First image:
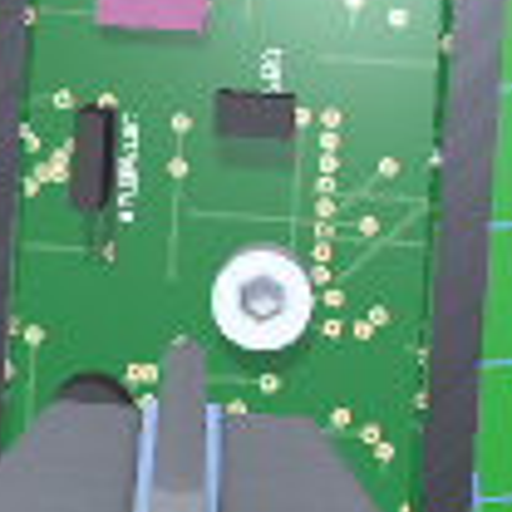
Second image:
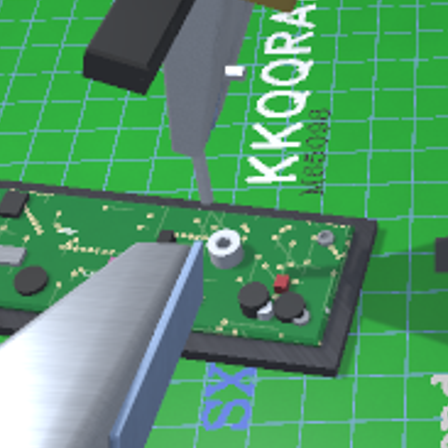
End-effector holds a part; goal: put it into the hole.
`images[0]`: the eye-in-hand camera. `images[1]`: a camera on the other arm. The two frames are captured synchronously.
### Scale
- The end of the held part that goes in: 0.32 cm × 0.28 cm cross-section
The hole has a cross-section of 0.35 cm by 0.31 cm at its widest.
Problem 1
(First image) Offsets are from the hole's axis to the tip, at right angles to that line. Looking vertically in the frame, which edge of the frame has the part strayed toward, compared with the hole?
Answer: The bottom edge

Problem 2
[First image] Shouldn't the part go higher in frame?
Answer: Yes

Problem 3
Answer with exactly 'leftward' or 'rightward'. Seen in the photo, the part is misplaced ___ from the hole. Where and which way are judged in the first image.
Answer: leftward

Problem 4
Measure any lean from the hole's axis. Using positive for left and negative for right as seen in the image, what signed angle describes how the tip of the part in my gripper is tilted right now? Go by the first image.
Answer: 3°

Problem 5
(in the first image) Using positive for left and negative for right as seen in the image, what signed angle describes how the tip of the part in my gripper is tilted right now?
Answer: 3°

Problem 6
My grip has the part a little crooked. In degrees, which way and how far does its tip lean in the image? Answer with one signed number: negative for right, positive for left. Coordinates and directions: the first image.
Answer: 3°
